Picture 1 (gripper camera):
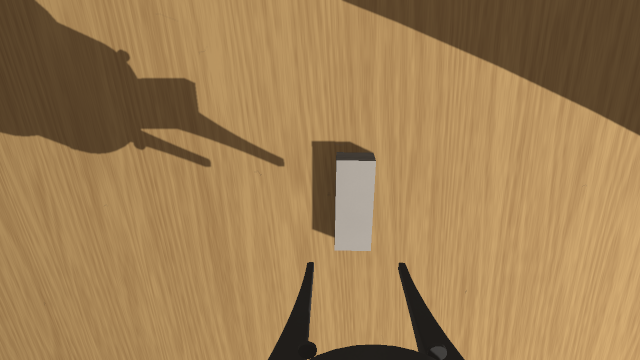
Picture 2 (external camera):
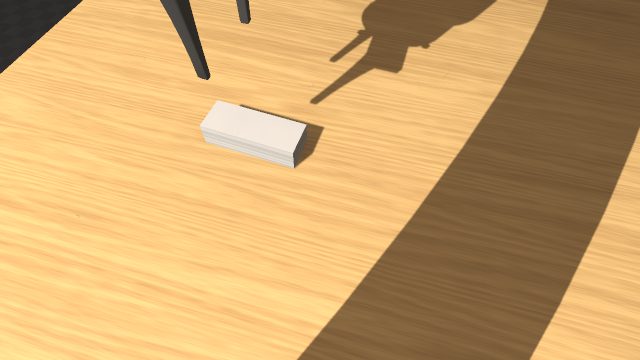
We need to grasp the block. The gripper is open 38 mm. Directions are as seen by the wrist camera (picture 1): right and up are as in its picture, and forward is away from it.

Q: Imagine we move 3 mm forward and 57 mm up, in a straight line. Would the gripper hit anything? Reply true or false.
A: false

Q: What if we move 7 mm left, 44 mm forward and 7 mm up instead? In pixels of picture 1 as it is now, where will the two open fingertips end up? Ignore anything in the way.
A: [302, 236] and [369, 237]

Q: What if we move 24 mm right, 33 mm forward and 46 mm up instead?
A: [358, 166] and [430, 166]

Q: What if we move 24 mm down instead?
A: [313, 318] and [398, 319]
